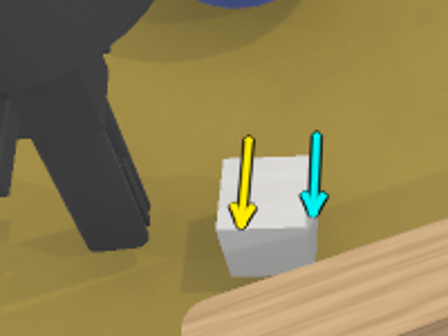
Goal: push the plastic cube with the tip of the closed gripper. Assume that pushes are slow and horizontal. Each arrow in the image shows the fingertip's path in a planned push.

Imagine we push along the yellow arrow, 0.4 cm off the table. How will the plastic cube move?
It slides, and turns counterclockwise by about 30° (seen from above).
